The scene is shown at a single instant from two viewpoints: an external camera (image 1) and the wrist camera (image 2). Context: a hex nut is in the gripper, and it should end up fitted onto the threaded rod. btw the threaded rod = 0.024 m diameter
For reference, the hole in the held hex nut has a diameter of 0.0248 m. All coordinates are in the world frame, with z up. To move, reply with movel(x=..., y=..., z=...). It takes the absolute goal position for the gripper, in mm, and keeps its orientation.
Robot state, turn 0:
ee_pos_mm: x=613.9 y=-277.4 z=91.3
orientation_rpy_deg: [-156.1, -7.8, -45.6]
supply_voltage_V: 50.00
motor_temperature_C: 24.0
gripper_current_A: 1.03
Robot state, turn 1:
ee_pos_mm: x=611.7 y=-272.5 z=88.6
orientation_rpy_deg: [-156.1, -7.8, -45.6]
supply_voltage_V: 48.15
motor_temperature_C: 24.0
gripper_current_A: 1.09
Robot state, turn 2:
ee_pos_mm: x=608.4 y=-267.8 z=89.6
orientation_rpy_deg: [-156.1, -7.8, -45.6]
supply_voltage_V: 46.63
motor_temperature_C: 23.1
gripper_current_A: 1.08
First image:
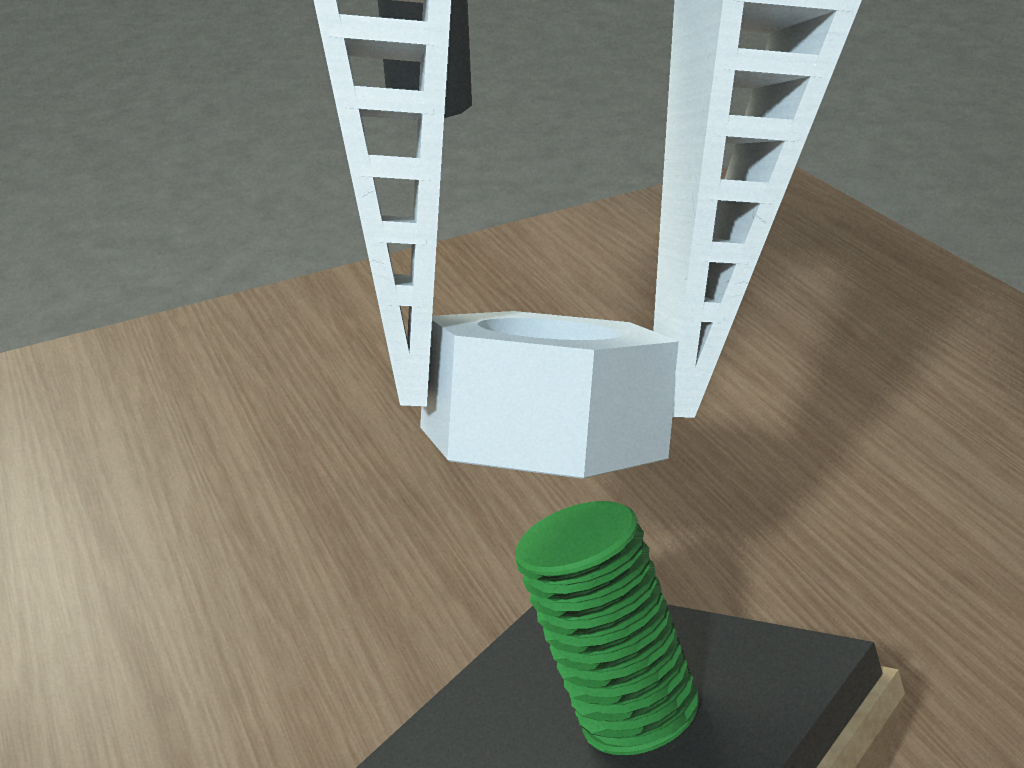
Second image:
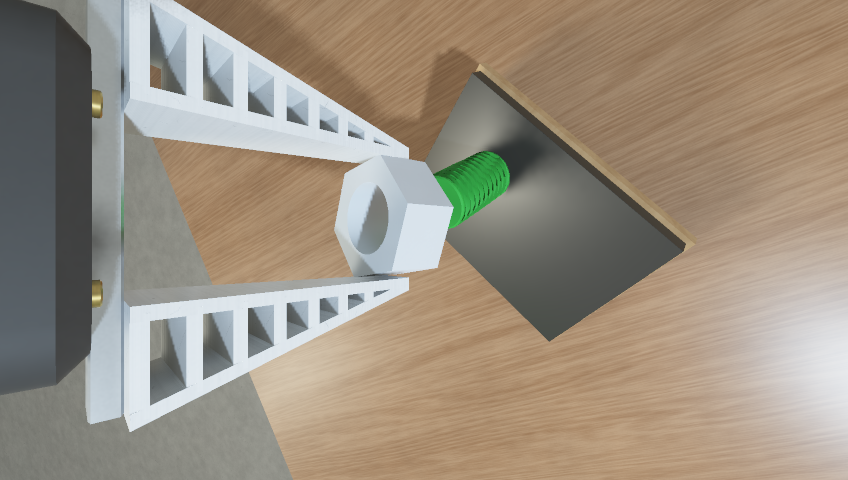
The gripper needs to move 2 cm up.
movel(x=608.4, y=-267.8, z=109.6)
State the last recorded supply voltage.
46.63 V
